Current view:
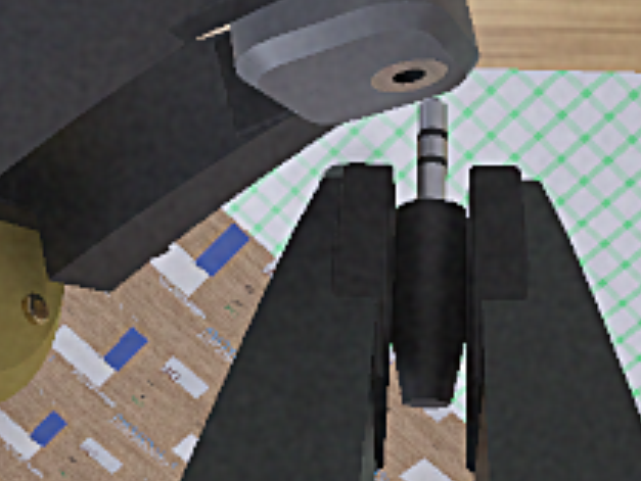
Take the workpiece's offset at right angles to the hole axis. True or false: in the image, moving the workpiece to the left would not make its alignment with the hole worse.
True

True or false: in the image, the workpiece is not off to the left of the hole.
True

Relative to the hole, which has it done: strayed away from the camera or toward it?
away

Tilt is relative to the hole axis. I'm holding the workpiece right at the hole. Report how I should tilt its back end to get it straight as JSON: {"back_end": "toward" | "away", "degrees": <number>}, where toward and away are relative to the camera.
{"back_end": "away", "degrees": 7}

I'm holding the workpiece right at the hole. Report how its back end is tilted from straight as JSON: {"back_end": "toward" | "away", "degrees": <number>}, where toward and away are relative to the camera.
{"back_end": "toward", "degrees": 7}

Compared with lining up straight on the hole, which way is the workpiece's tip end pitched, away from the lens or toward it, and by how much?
Away from the lens, 7°

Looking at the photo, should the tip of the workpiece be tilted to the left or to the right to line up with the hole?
To the left.

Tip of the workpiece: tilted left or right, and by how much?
Right by 11°
